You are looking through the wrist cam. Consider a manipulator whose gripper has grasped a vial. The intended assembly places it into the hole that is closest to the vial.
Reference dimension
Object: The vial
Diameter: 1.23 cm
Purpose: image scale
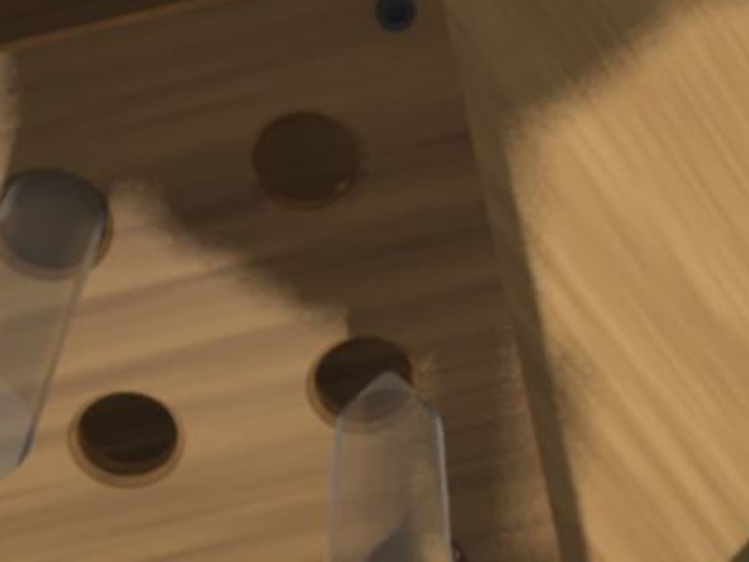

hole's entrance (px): [364, 385]
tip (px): [389, 382]
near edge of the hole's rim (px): [359, 341]
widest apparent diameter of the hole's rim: 101 px
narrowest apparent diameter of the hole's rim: 86 px
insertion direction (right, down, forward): [-0.07, -0.36, 0.93]
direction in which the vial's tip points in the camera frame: [0.00, -0.34, 0.94]
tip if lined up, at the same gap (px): [367, 411]
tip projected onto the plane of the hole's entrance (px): [385, 357]

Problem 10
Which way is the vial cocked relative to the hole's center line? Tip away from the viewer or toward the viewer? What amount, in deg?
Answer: away, 1 degree

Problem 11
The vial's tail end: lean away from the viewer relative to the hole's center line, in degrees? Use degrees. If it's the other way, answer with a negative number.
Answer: -1

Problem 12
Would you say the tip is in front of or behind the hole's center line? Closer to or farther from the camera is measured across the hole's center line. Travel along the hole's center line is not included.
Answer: in front

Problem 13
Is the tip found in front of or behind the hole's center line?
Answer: in front
